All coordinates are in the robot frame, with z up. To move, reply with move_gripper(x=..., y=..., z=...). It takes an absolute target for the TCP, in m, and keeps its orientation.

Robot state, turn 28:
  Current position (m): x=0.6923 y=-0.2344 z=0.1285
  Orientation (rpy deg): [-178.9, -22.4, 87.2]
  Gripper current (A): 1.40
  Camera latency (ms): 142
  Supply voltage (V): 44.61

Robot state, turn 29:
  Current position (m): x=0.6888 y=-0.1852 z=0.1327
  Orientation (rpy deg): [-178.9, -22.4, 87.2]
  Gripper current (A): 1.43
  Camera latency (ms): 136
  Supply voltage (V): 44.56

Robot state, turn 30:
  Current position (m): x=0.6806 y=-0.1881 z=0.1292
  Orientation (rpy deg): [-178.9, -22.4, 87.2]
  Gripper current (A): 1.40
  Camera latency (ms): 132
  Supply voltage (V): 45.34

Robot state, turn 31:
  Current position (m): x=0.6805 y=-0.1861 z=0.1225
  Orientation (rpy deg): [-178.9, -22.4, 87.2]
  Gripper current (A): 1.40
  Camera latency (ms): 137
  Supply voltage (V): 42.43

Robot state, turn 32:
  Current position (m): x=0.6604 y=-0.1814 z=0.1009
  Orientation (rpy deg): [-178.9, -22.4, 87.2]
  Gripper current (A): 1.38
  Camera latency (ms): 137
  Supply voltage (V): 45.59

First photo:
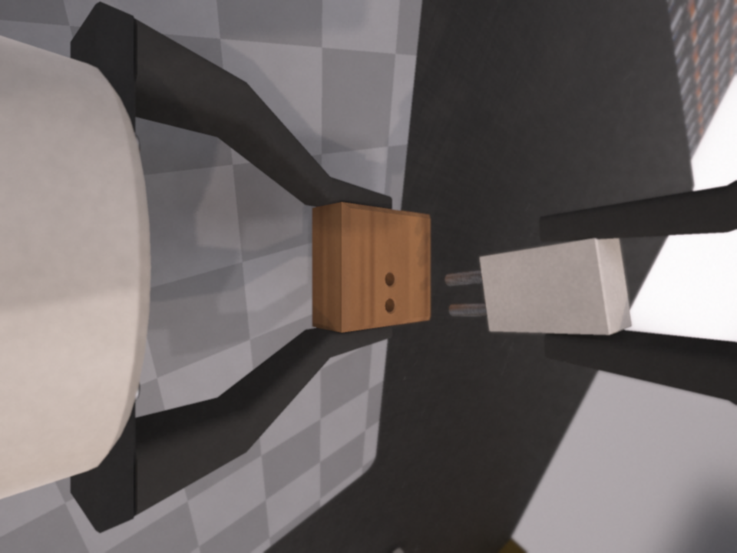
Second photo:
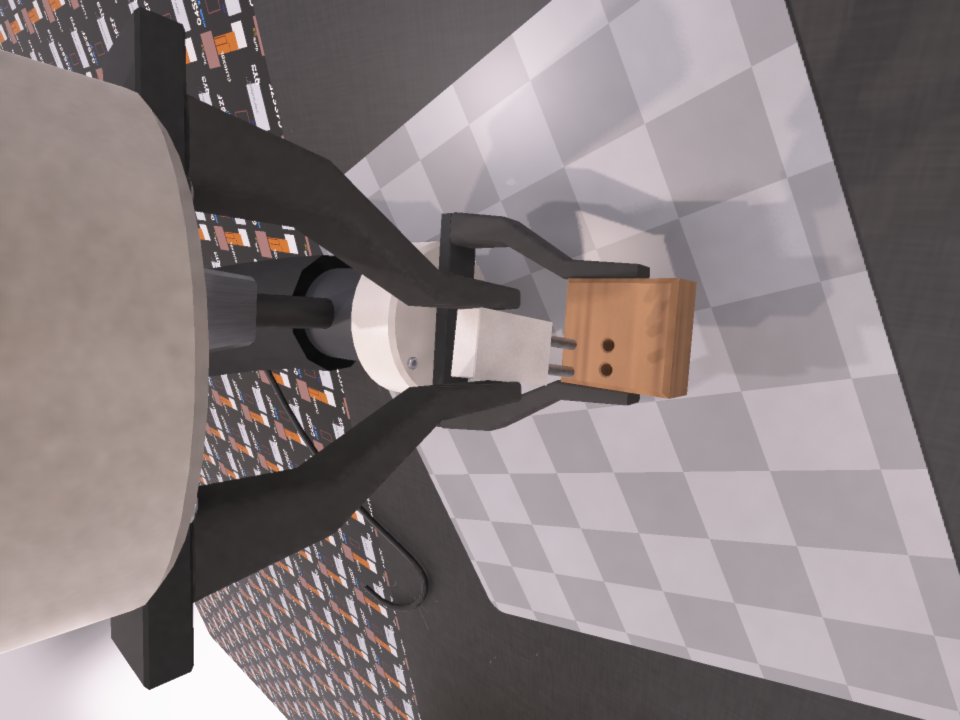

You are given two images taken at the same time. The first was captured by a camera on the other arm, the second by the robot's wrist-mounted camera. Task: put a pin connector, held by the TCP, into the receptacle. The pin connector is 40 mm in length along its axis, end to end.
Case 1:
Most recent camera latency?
137 ms
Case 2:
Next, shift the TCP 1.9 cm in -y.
move_gripper(x=0.6604, y=-0.2004, z=0.1009)
